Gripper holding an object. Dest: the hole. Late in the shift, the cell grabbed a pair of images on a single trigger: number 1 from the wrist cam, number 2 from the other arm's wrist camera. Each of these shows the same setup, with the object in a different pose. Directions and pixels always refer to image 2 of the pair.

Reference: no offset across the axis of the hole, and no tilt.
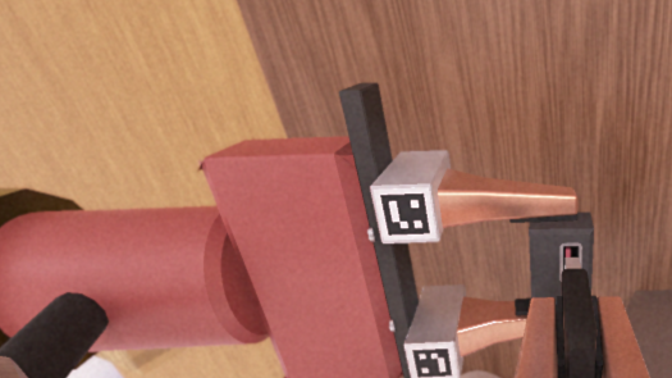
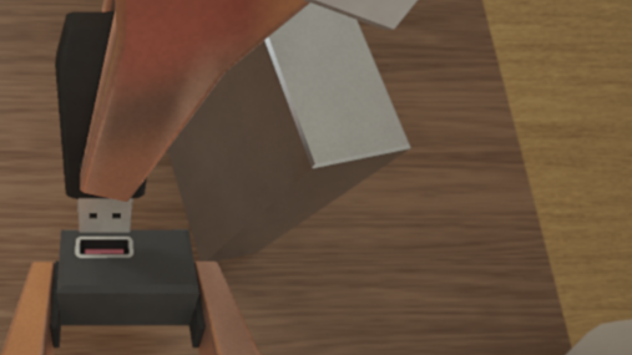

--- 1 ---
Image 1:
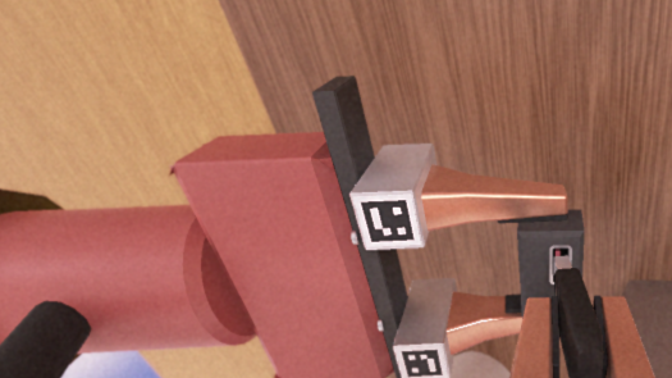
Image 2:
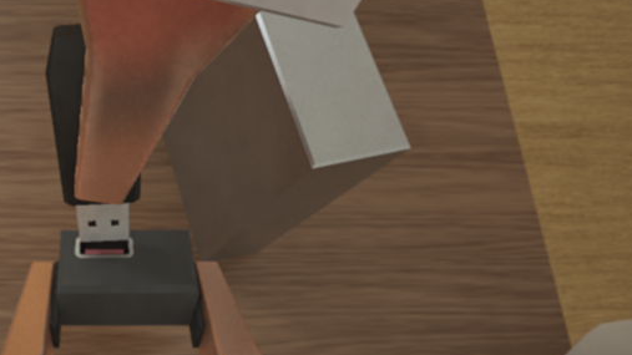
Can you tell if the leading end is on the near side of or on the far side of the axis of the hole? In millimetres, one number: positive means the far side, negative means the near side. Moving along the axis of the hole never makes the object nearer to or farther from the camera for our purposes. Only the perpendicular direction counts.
0.0

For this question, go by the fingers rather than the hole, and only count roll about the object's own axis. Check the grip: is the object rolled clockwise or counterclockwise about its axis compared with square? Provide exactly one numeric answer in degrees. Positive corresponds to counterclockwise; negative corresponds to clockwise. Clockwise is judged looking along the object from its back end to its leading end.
0.2
